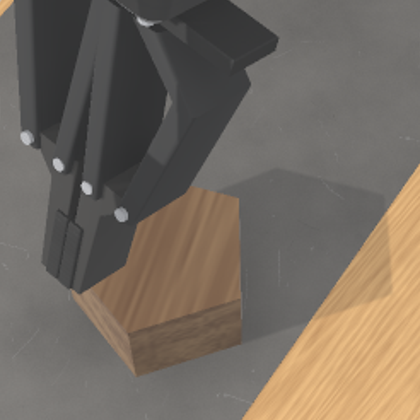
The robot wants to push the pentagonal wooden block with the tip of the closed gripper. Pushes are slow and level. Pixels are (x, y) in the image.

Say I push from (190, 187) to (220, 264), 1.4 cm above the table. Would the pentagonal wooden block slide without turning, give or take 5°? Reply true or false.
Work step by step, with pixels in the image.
In the image, it goes mostly down.
The center of mass is at (163, 273). Projected to the push's height, it's at (164, 281).
The push's line passes right of the center of mass.
Pushing down, right of the center of mass, turns it clockwise.
Answer: false
